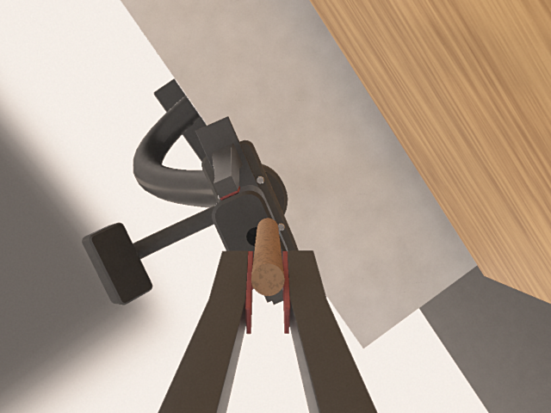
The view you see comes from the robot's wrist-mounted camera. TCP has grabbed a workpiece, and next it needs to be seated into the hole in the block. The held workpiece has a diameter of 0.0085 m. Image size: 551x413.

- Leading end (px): (267, 228)
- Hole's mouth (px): (256, 236)
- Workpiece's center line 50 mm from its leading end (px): (267, 255)
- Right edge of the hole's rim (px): (265, 236)
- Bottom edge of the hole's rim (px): (256, 246)
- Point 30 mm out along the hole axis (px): (255, 250)
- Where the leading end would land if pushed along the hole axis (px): (266, 216)
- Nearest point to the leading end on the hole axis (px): (255, 252)
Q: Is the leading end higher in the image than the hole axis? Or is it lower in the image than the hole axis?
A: Higher
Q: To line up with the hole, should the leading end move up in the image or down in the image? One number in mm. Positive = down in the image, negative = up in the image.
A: 9.8
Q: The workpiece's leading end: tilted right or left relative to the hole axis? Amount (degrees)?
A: Right, 1 deg
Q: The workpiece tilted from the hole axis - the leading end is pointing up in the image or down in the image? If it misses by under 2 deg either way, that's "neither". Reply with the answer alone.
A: neither
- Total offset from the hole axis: 10.9 mm
